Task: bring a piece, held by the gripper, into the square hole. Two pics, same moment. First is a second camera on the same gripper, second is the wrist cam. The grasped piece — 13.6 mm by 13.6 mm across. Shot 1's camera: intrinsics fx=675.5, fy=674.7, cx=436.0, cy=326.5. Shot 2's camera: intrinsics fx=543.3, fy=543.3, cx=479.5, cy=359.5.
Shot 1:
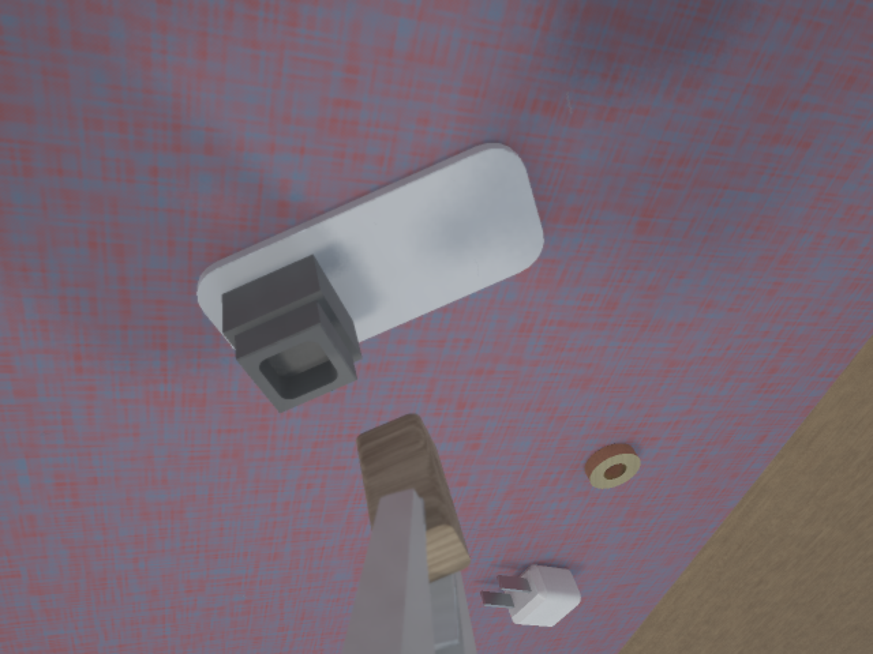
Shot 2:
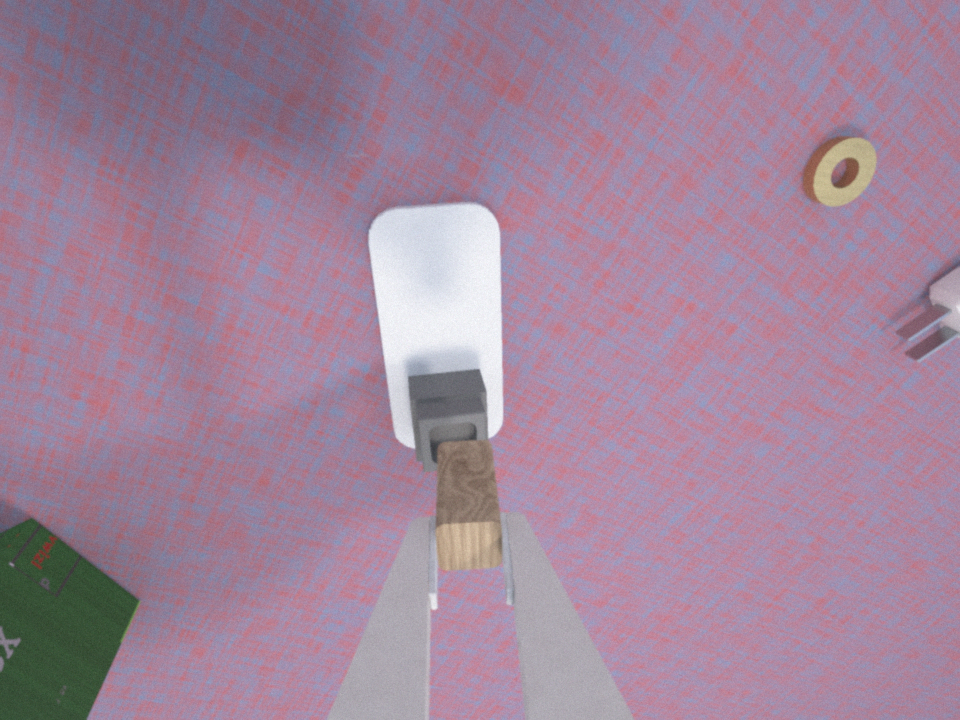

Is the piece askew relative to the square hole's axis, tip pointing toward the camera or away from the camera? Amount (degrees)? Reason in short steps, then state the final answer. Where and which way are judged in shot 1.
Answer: If it were straight, the piece would be seen about 51° from end-on
It's seen about 45° from end-on
Its back end leans 51 - 45 = 6° toward the camera, so its tip points away from the camera
Answer: Away, 6 degrees

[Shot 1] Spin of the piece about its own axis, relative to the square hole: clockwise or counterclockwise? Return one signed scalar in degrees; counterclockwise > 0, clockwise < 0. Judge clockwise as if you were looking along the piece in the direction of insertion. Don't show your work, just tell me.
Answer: -1

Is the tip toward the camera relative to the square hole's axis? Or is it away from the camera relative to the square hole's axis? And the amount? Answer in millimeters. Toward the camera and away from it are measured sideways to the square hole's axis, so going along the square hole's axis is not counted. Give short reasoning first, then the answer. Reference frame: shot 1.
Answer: Shot 1: tip at (397,445), square hole at (299,371)
Shot 2: tip at (465,462), square hole at (453,443)
Let g be the gap along the axis, d the offset away from shot 1's camera, and s the offset to the right in shot 1
s ≈ 17.4 mm
In shot 1 it looks 17.6 mm out along the axis: 0.69 g + 0.72 d - 0.06 s = 17.6
In shot 2 it looks 2.1 mm across the axis (right is positive): 0.93 d + 0.36 s = 2.1
Solving: g = 31.7 mm, d = -4.5 mm
Answer: Toward, 4.5 mm
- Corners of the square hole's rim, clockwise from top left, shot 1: (254,363), (314,337), (341,378), (285,402)
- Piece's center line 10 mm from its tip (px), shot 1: (406,482)
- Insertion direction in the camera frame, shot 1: [-0.25, -0.63, 0.74]
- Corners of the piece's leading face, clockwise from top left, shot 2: (437,442), (492,439), (492,481), (440,484)
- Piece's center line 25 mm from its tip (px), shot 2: (469,537)
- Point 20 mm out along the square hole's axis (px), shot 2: (461,485)
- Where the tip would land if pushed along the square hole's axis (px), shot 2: (452,396)
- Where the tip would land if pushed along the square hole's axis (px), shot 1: (369,342)

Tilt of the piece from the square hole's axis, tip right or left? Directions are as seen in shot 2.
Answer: Right

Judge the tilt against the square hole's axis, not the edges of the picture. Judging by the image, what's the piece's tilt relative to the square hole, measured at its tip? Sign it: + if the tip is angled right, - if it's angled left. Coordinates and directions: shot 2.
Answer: 6°
